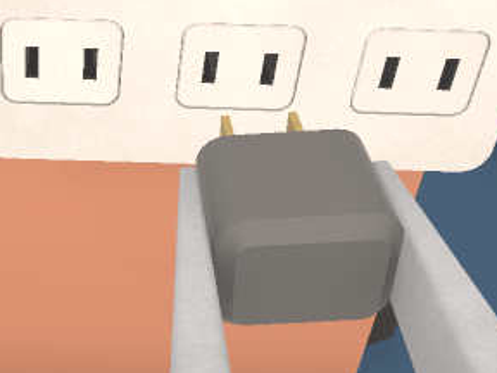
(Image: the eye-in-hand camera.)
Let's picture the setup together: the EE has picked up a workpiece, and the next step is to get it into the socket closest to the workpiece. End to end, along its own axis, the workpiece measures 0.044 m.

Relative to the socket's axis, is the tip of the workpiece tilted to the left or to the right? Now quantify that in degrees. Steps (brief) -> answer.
Tip at [257, 126]
30 mm back along its center line: [290, 227]
If it were straight, that would be at [283, 226]
The difference has a component of 6.3 px to the right
At about 6.18 px/mm, that's 6.3 / 6.18 = 1.0 mm
Its rear end leans asin(1.0 / 30) = 2° that way, so its tip points to the left
Answer: left, 2°
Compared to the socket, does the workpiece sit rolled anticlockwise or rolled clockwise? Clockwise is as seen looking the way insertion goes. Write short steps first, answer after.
Across its tip, its midline runs from [220, 128] to [294, 124]
Matched to the socket, that would run from [220, 126] to [293, 126]
So it's rolled about 5° anticlockwise
Answer: anticlockwise
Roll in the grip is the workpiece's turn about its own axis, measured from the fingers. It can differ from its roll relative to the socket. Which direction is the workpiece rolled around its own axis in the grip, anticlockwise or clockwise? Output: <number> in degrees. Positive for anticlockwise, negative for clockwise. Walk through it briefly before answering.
Across its tip, its midline runs from [220, 128] to [294, 124]
Square in the fingers, that would run from [220, 128] to [294, 124]
So it's rolled about 0°
Answer: 0
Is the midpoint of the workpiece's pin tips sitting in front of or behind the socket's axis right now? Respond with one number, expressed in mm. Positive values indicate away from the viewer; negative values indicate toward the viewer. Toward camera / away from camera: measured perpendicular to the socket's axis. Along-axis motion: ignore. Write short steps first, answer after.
Tip at [257, 126], socket at [239, 68]
Gap along the axis ≈ 26.4 mm
Pushed straight in, it lands at [239, 57]
Its miss has a component of 10.3 px toward the viewer
Scale that way ≈ 3.99 px/mm
Offset = 10.3 / 3.99 = 2.6 mm
Answer: -2.6
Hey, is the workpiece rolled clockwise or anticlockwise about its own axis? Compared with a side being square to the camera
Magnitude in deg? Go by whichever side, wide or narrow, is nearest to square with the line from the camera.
clockwise, 19°
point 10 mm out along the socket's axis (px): [245, 93]
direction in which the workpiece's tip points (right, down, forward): [-0.01, -0.62, 0.78]
